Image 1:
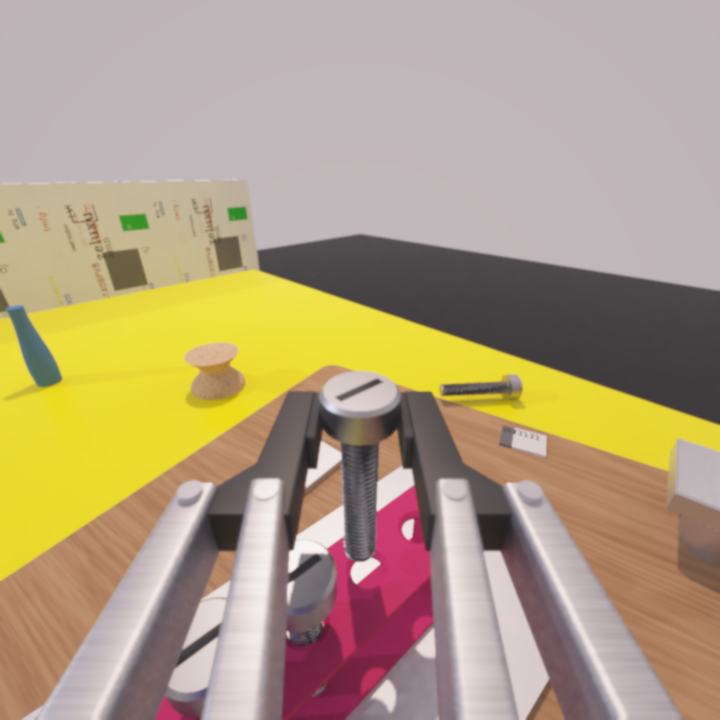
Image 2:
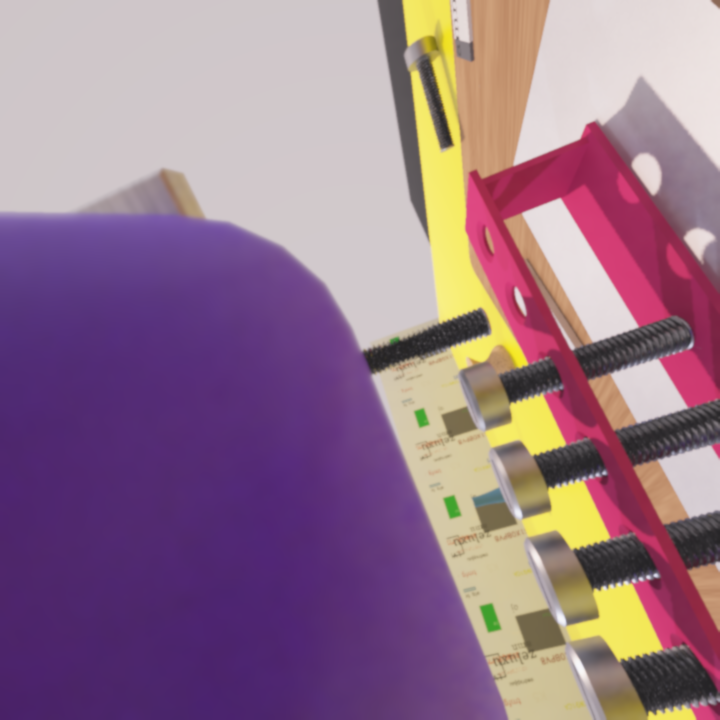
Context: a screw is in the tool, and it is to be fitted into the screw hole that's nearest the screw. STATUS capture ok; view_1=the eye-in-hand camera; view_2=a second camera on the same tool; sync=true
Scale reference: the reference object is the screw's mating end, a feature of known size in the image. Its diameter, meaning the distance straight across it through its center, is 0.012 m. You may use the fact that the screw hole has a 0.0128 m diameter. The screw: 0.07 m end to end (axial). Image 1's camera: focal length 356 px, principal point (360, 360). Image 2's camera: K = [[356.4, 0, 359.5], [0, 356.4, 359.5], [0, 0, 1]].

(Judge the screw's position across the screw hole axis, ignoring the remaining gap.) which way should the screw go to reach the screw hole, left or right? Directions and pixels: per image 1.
right
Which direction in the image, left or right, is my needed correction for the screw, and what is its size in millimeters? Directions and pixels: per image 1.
Right, 3.0 mm
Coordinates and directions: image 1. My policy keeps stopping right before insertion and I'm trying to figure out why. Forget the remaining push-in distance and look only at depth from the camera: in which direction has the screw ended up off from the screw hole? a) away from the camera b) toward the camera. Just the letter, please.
a
